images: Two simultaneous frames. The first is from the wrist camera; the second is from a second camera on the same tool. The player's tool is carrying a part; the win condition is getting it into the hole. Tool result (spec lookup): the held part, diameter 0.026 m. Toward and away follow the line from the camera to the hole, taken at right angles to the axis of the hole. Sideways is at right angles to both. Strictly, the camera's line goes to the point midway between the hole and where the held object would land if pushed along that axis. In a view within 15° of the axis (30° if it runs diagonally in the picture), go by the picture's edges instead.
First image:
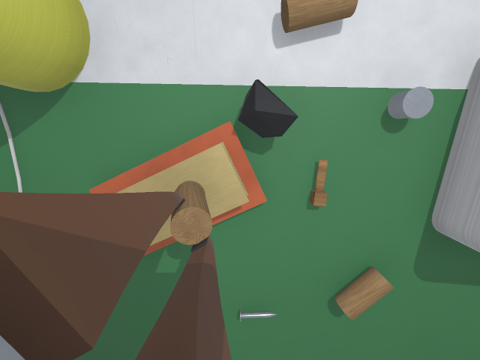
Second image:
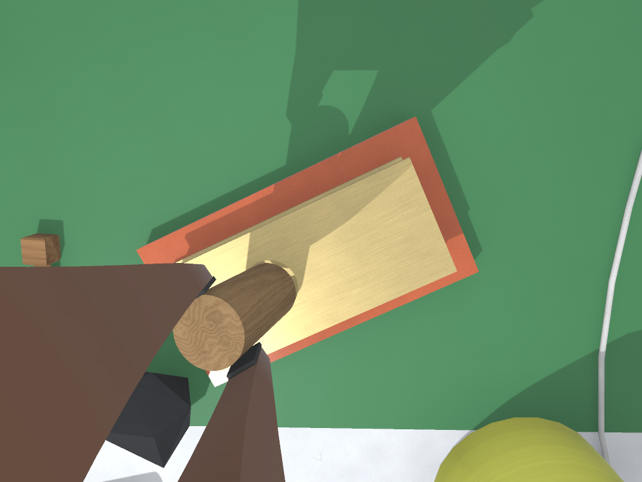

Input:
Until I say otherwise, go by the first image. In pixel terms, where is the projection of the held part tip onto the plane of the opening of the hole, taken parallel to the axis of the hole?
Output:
(190, 195)

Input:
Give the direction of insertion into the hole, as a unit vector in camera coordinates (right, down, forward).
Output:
[0.00, -0.21, 0.98]

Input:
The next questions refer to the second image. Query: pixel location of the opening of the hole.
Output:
(269, 287)

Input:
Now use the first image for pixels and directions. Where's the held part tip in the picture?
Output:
(189, 196)

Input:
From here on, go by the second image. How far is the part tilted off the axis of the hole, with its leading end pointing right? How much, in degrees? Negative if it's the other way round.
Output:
14

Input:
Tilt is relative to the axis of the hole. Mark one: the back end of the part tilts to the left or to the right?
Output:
left

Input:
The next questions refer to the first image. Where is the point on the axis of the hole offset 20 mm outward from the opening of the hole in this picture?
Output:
(185, 202)

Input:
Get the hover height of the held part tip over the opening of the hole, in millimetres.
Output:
5.1 mm

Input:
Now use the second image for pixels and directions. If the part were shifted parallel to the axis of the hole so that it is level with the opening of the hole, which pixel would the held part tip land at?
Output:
(269, 287)

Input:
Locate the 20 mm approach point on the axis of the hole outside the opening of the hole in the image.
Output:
(264, 302)

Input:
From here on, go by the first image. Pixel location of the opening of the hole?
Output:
(190, 195)

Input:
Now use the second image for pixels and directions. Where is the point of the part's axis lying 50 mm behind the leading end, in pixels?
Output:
(215, 327)

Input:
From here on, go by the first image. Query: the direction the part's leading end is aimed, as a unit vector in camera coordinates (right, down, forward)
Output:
[-0.24, -0.27, 0.93]

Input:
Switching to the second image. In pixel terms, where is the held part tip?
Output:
(268, 291)

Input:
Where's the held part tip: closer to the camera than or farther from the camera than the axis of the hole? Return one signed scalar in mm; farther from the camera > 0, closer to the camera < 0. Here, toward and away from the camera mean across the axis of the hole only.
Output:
0.0
